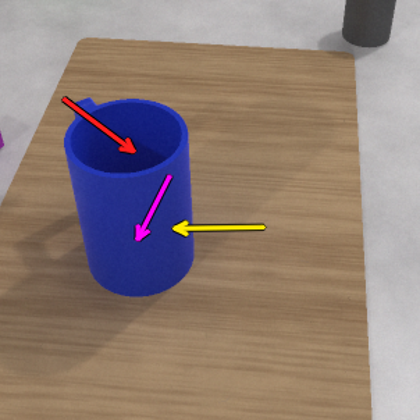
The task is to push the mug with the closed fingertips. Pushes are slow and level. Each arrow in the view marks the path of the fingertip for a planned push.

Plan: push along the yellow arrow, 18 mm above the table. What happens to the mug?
It slides along with almost no turn.
